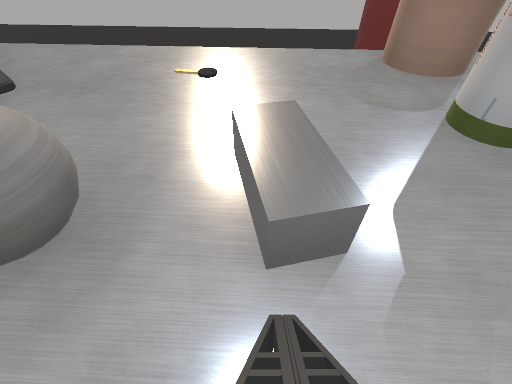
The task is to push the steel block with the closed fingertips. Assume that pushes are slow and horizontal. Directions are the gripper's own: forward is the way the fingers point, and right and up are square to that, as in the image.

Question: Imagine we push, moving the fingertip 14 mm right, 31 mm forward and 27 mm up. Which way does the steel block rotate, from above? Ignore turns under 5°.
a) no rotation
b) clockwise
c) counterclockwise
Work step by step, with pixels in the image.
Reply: The push goes from (282, 329) to (305, 235).
In the image, it goes mostly up.
The center of mass is at (282, 171). Projected to the push's height, it's at (281, 187).
The push's line passes right of the center of mass.
Pushing up, right of the center of mass, turns it counterclockwise.
Answer: c

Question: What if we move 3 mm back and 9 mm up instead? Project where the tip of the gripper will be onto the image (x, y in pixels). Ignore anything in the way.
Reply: (282, 309)

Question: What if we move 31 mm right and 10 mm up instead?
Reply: (368, 302)

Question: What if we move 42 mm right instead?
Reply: (396, 328)

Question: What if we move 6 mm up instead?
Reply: (282, 313)
